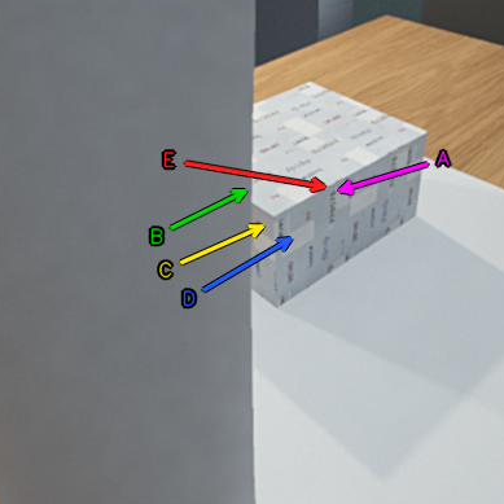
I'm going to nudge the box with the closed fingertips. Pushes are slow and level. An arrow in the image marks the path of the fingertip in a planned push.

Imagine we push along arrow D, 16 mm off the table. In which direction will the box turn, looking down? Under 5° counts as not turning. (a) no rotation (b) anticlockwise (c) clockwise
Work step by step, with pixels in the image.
The push goes from (204, 290) to (289, 239).
In the image, it goes mostly right.
The center of mass is at (295, 181). Projected to the push's height, it's at (295, 202).
The push's line passes below the center of mass.
Pushing right, below the center of mass, turns it counterclockwise.
Answer: b
